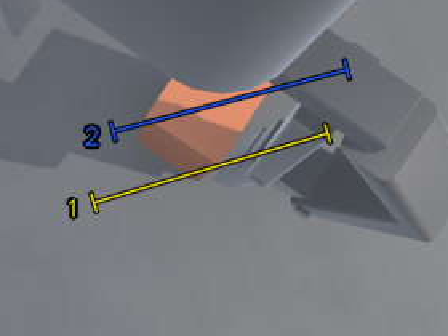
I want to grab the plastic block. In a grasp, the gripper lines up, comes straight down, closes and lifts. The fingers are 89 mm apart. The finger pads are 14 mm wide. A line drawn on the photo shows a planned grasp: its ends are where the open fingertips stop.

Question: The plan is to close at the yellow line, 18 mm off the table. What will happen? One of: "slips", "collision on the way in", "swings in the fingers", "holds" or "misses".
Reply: slips
